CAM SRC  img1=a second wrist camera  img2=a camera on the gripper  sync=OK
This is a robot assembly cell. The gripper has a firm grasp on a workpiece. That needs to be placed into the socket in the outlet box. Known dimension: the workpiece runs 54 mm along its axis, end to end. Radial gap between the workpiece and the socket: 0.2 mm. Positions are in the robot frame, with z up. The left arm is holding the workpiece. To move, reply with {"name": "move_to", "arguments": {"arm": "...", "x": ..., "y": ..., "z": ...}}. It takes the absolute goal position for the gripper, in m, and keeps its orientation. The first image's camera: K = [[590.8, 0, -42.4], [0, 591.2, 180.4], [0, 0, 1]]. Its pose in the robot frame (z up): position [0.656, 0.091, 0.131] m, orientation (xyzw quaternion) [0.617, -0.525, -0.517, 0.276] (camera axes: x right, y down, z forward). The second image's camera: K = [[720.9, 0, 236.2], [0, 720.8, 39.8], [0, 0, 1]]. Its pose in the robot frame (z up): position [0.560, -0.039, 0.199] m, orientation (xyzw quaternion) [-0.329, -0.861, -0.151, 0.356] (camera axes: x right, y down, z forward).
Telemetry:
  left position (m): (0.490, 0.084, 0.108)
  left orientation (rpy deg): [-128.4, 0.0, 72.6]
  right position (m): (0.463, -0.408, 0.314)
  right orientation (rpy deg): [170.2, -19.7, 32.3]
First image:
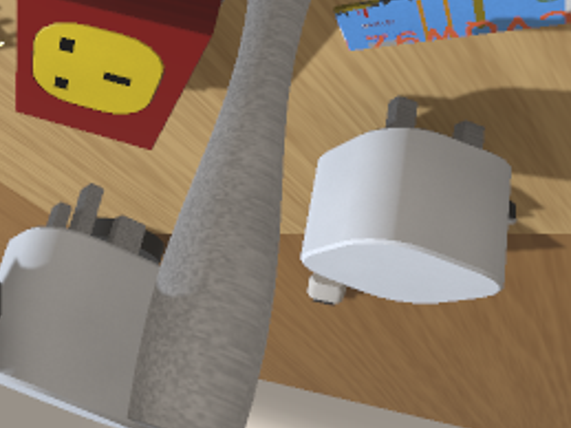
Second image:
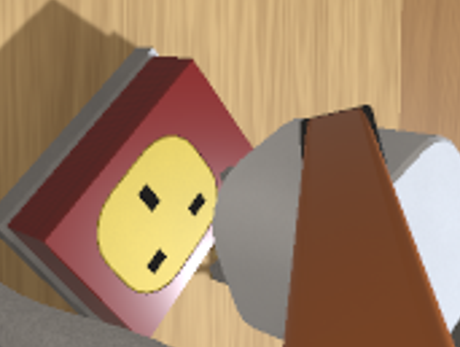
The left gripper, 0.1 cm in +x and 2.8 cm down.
{"name": "move_to", "arguments": {"arm": "left", "x": 0.491, "y": 0.084, "z": 0.080}}
